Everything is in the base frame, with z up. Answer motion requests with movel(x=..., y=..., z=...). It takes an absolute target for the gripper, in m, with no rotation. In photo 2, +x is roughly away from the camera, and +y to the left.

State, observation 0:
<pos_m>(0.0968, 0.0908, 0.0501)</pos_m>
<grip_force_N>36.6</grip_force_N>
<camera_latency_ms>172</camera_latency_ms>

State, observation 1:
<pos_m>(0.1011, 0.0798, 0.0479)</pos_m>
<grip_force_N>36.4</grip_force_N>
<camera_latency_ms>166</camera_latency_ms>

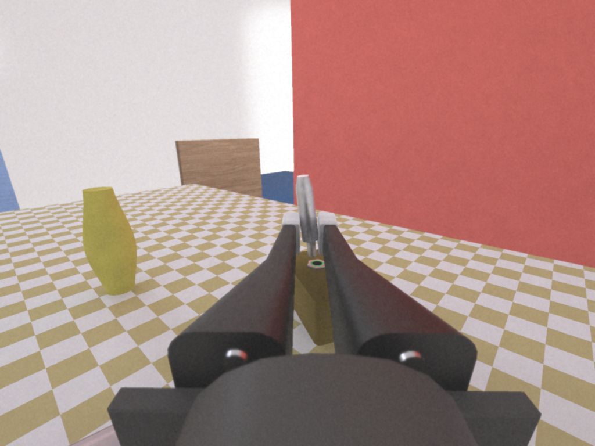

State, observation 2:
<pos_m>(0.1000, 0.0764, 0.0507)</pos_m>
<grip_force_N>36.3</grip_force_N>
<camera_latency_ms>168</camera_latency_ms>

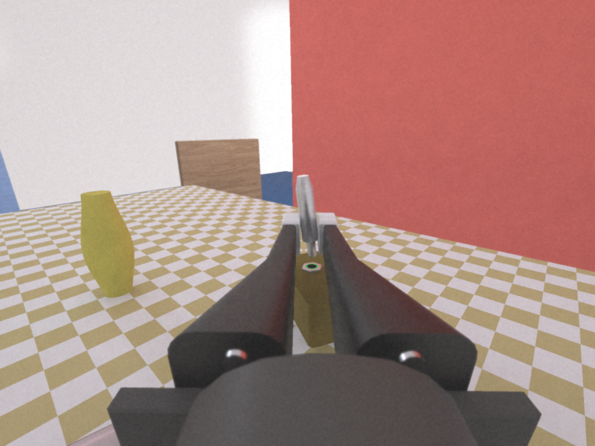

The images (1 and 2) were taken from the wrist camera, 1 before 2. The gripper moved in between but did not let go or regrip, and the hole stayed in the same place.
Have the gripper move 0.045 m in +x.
movel(x=0.1450, y=0.0764, z=0.0507)
